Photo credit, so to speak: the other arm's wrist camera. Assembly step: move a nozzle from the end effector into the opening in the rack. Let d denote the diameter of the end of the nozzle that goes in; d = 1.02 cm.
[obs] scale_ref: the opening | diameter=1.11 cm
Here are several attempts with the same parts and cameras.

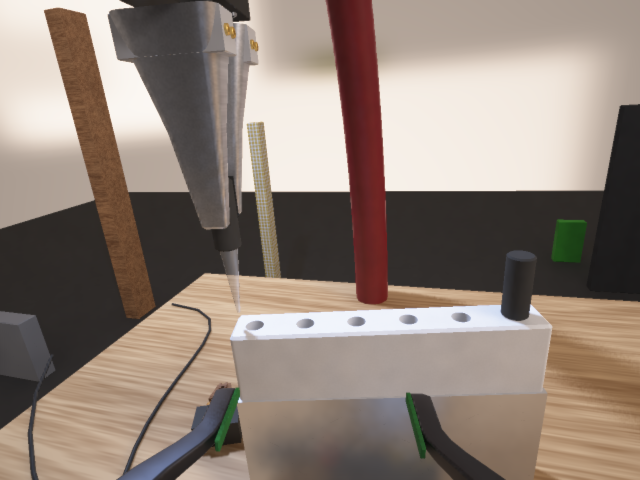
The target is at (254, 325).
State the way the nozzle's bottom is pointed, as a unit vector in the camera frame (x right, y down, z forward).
[0.07, 0.94, 0.33]

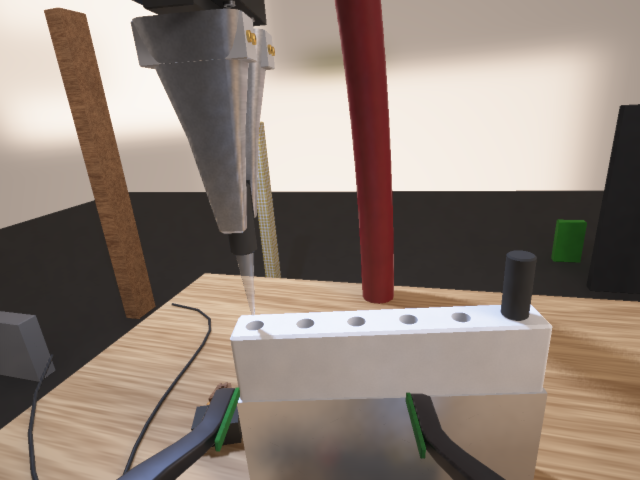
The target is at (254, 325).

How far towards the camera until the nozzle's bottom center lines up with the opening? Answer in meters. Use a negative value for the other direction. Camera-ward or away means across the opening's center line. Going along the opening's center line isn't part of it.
-0.0002

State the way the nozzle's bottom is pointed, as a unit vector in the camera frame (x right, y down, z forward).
[0.07, 0.94, 0.33]

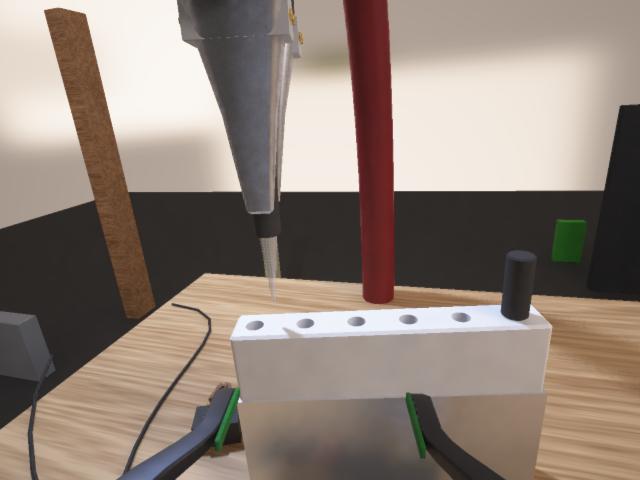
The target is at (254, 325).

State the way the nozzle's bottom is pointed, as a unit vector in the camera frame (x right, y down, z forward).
[0.04, 0.96, 0.29]

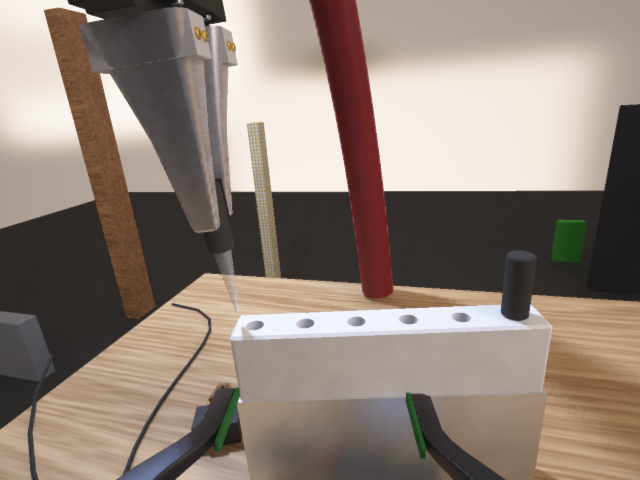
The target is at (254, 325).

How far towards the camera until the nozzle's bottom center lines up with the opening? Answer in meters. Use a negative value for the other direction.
0.0049

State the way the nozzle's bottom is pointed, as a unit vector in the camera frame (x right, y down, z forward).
[0.14, 0.93, 0.35]

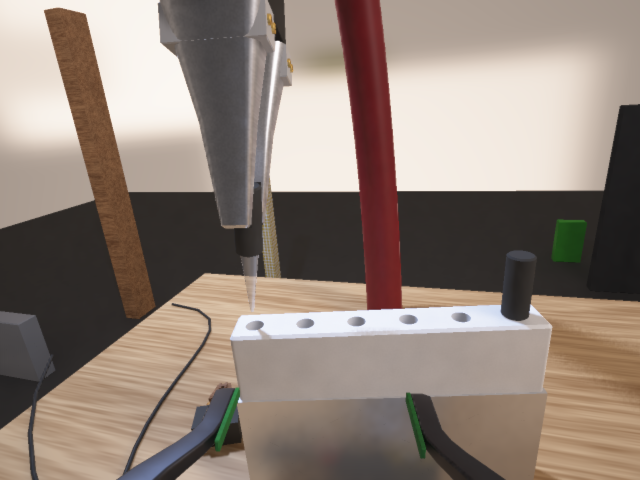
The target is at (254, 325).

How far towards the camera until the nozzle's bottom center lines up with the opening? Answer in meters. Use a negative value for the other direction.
0.0001

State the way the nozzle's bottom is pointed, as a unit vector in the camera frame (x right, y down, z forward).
[-0.04, 0.88, 0.47]

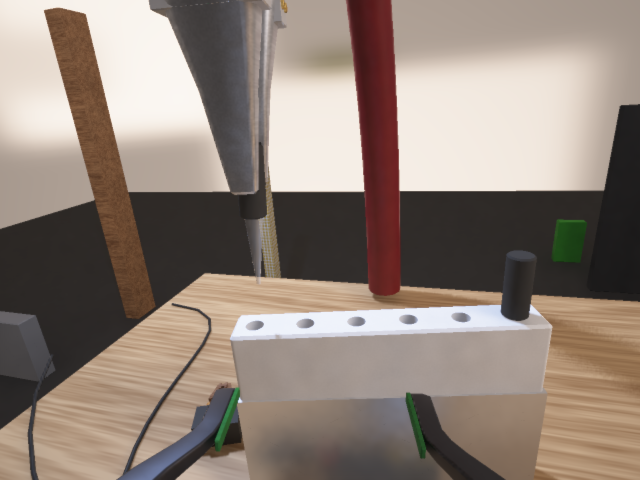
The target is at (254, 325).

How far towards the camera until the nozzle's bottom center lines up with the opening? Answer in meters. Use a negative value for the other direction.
0.0001

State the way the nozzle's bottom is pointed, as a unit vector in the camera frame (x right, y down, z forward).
[0.01, 0.94, 0.35]
